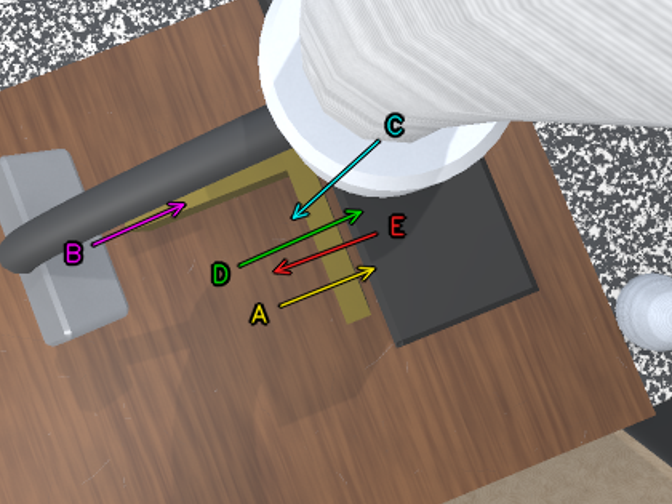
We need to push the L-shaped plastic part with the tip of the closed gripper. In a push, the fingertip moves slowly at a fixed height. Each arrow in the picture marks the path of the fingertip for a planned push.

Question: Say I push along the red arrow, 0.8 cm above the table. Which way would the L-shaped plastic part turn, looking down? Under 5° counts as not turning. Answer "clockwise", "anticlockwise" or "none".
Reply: clockwise
